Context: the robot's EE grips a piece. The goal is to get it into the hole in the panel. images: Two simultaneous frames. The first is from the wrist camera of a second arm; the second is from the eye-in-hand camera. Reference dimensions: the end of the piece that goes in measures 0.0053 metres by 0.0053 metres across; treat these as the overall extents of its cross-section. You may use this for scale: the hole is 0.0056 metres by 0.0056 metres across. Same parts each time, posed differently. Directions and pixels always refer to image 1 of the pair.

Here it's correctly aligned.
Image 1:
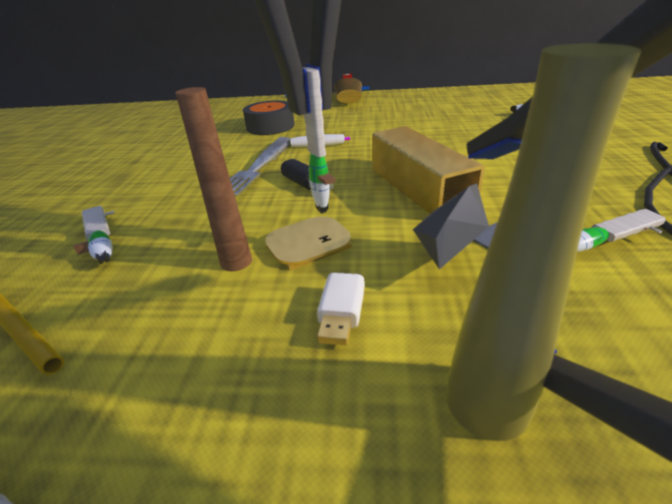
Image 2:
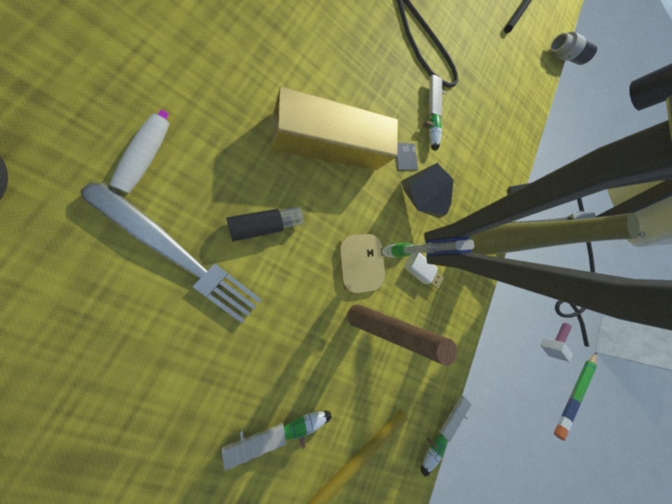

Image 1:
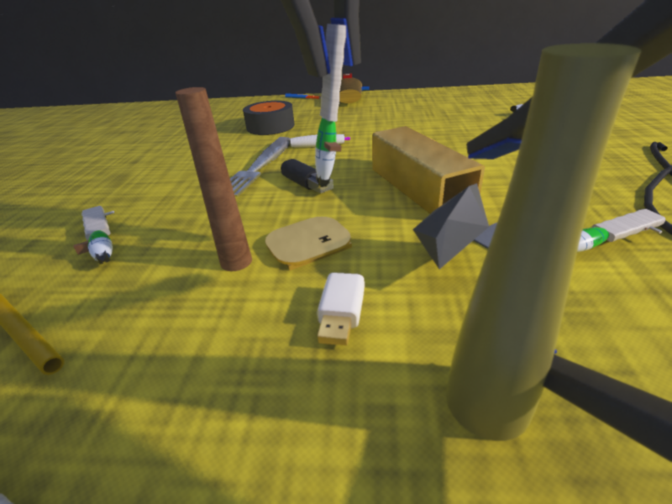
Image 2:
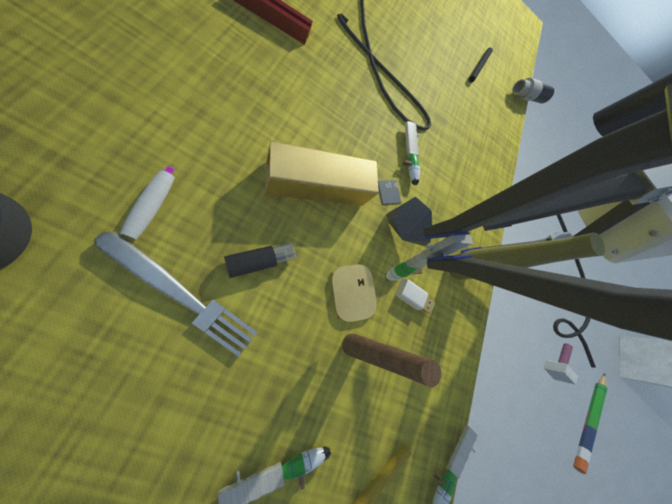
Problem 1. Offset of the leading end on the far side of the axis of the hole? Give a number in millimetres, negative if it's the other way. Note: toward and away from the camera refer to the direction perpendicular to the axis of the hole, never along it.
-3
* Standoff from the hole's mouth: 34 mm
